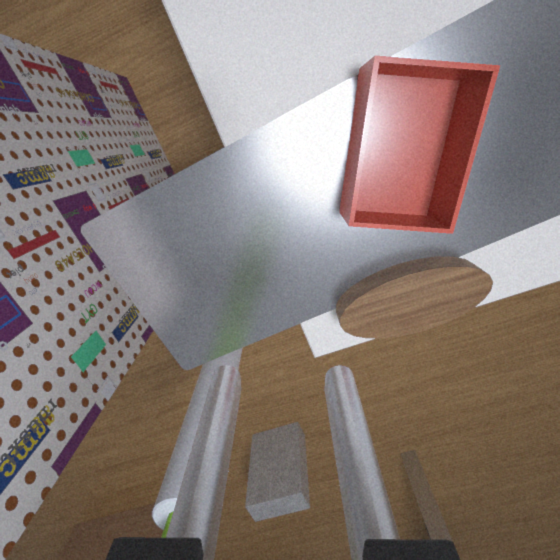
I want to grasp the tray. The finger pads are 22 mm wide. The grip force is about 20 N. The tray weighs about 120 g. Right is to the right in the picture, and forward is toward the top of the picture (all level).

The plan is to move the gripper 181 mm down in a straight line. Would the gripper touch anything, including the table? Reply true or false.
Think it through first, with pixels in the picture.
Path of the gripper's tip: [282, 381] to [283, 258]
Height above the table: 218 mm to 37 mm
Nothing is in the way.
Answer: false
